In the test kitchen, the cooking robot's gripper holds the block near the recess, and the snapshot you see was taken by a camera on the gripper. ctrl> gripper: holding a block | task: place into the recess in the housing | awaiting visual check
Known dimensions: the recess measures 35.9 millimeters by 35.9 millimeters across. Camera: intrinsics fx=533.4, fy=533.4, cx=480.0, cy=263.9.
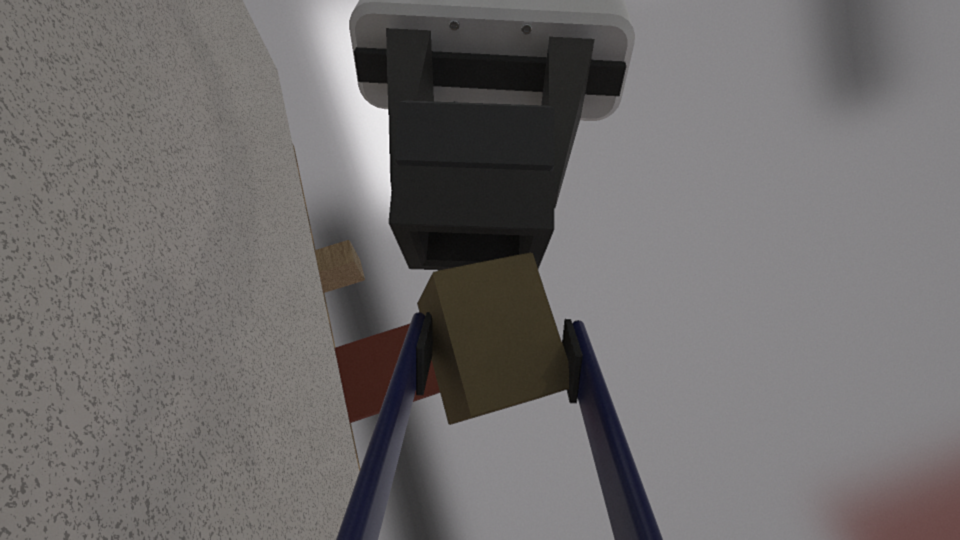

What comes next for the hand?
Tilt the block's tail end 18° to the left, pivoting on its leading end. Turn it 15° anticlockwise, as seen from its tail end. Move the block 8.4 mm away from the viewer. Then push it straight in.
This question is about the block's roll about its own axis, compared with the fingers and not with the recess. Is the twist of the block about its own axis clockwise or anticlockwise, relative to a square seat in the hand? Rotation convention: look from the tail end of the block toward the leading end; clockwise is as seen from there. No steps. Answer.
Clockwise
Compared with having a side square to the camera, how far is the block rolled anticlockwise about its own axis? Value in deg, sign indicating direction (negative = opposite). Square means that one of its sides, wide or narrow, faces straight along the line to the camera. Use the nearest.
-18
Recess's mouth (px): (472, 252)
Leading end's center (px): (471, 278)
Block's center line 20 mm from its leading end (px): (488, 335)
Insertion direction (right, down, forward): [0.04, -0.96, 0.28]
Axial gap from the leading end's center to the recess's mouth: 11.7 mm
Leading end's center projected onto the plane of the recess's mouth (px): (472, 244)
